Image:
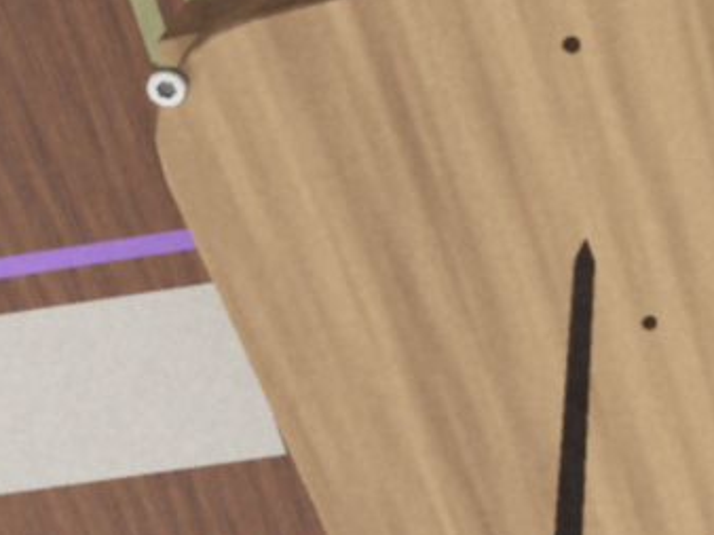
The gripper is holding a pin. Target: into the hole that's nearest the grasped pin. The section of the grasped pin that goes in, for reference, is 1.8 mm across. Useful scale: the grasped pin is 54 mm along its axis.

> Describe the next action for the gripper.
Tilt the pin's back end 5 degrees right and 6 degrees towards the camera, pivoting on its tip. Then push it straight in.
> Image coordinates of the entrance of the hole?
[571, 44]
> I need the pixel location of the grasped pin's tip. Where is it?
[585, 239]
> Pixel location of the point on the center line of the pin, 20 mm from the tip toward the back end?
[573, 443]
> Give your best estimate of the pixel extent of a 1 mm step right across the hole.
8.8
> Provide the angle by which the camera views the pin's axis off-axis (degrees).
42 degrees
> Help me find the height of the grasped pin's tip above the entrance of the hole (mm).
37.9 mm
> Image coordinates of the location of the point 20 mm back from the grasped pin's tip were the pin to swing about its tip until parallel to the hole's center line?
[599, 421]
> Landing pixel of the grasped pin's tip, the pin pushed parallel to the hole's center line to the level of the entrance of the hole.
[571, 41]
